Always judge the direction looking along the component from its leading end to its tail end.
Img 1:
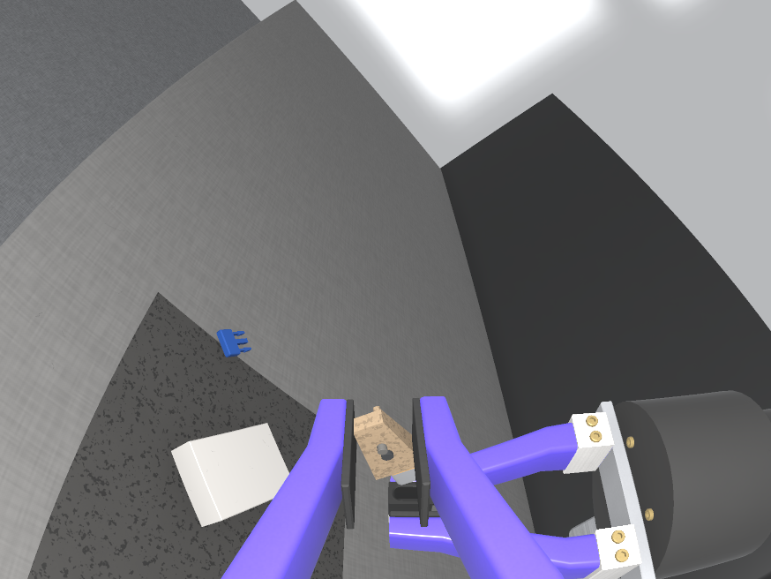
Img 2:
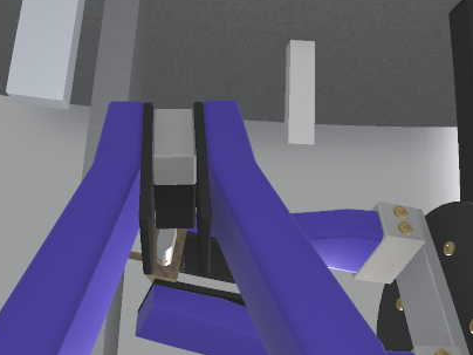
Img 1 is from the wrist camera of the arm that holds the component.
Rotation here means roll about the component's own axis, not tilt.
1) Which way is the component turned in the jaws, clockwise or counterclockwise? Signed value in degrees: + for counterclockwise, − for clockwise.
-7
